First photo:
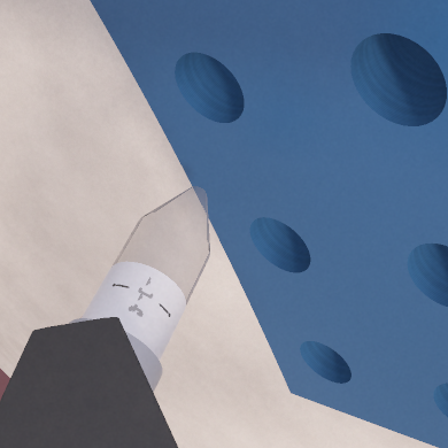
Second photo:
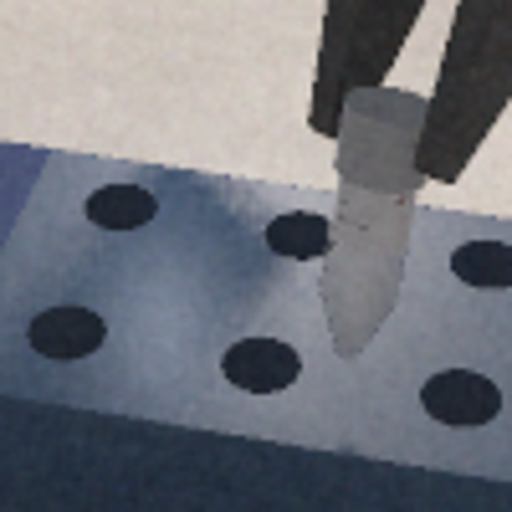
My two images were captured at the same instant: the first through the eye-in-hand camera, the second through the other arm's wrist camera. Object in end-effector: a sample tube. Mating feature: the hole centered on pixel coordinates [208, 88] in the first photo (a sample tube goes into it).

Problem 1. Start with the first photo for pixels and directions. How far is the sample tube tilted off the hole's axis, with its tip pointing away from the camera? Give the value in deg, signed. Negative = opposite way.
+11
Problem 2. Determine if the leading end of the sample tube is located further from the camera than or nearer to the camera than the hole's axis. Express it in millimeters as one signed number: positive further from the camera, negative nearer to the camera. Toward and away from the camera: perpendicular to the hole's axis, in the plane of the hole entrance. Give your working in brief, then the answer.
The first photo: tip at (198, 193), hole at (208, 88)
The second photo: tip at (346, 355), hole at (261, 364)
Let g be the gap along the axis, d the offset away from the first photo's camera, and s the offset to the right in the first photo
s ≈ 10.2 mm
In the first photo it looks 12.4 mm out along the axis: 0.77 g + 0.63 d - 0.04 s = 12.4
In the second photo it looks 1.6 mm out along the axis: 0.72 g - 0.66 d + 0.22 s = 1.6
Solving: g = 8.4 mm, d = 10.1 mm
So: +10.1
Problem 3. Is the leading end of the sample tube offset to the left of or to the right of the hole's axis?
Right
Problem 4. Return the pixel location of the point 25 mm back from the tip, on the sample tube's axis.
(132, 317)
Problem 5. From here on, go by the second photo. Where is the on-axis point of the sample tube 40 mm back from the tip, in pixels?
(391, 115)
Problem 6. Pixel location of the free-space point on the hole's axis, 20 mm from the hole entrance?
(263, 267)
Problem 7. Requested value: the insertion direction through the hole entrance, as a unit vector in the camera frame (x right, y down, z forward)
[-0.03, 0.85, 0.53]
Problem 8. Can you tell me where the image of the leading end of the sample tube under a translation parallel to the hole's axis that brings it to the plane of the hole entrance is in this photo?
(344, 395)
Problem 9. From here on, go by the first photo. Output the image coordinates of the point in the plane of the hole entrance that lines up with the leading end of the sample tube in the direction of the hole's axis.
(227, 162)
